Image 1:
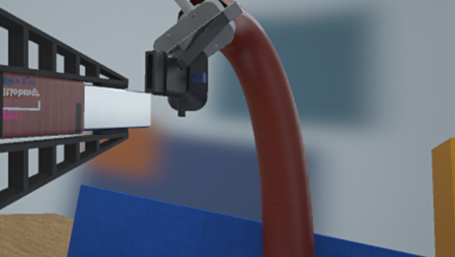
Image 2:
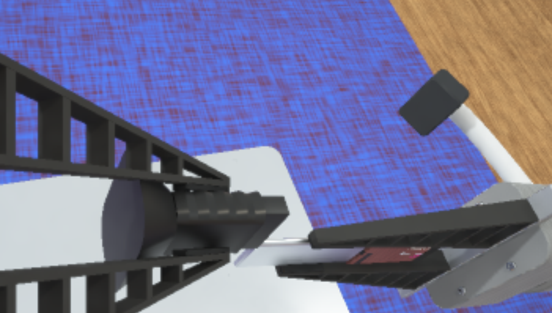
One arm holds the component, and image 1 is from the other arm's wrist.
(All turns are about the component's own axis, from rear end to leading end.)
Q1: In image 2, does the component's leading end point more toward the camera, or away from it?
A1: Away

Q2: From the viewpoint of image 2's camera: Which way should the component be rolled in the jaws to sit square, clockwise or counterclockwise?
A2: Clockwise
